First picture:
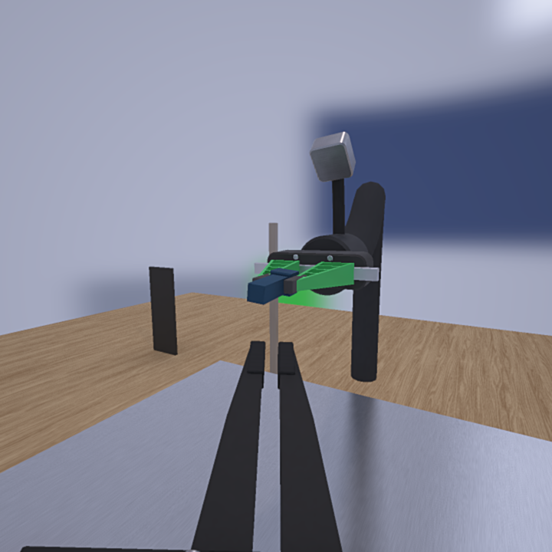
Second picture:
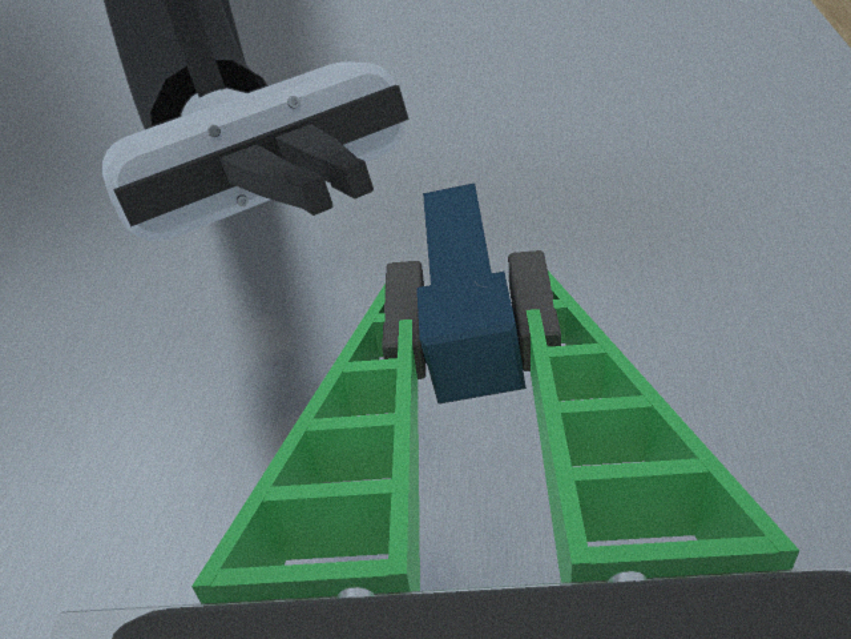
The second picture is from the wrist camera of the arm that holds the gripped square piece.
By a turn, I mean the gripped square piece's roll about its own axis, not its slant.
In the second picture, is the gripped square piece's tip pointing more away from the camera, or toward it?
Away
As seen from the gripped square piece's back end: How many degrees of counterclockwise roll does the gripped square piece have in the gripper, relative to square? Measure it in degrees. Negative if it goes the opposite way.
6.1
